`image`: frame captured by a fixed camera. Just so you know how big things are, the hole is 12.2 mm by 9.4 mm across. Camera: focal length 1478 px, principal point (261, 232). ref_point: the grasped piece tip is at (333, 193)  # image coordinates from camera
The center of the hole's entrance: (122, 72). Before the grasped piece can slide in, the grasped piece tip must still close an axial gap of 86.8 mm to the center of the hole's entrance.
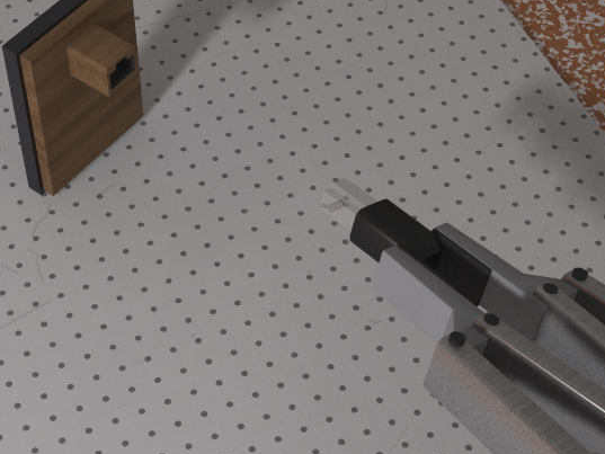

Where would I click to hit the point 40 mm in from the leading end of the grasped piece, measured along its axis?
(427, 264)
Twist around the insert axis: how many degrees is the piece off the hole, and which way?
19°, clockwise
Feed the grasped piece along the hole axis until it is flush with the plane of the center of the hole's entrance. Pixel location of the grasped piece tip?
(123, 70)
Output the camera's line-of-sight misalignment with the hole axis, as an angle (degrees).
60 degrees
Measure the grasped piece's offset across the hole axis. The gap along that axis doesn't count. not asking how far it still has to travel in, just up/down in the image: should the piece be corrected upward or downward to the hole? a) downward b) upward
a
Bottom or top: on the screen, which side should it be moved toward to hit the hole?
bottom
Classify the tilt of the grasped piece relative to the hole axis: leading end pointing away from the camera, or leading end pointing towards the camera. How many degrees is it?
Away, 9 degrees
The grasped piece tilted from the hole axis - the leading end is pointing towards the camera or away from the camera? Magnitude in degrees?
Away, 9 degrees
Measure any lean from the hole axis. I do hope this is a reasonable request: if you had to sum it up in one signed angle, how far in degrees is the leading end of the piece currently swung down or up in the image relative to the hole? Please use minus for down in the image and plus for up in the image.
+6°
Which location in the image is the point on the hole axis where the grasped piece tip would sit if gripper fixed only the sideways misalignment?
(332, 195)
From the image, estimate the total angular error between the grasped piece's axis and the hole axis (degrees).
11 degrees
